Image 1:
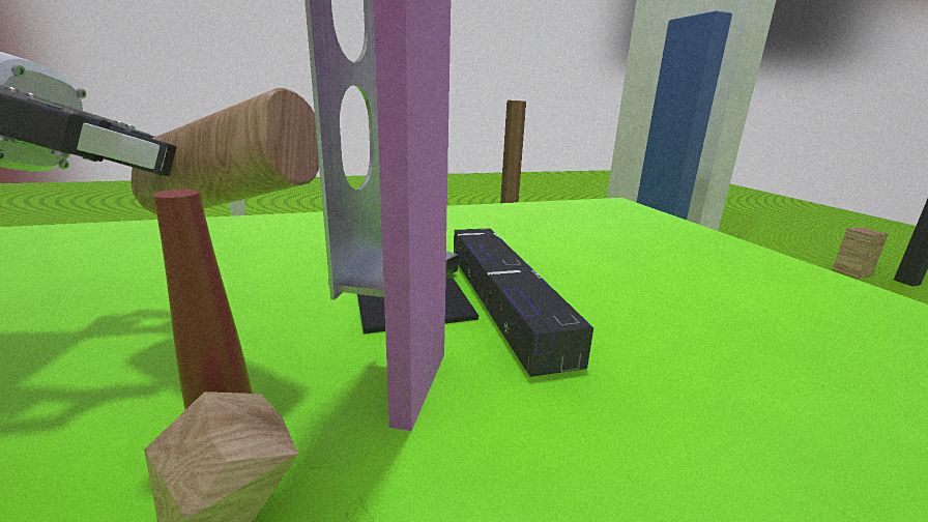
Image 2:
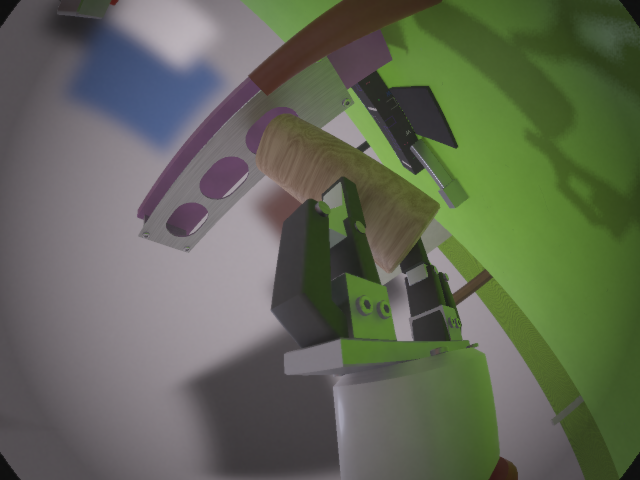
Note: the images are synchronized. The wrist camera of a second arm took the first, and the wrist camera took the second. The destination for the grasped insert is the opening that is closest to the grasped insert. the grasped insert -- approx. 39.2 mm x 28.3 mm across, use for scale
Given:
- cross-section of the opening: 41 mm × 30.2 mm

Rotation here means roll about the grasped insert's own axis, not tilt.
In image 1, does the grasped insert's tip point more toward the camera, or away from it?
toward
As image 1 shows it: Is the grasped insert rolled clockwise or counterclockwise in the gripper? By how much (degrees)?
clockwise, 16.0°
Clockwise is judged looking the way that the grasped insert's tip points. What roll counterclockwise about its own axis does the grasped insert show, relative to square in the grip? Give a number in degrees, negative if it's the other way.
16.0
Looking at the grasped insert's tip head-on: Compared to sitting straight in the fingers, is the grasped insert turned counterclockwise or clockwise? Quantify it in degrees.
clockwise, 16.0°
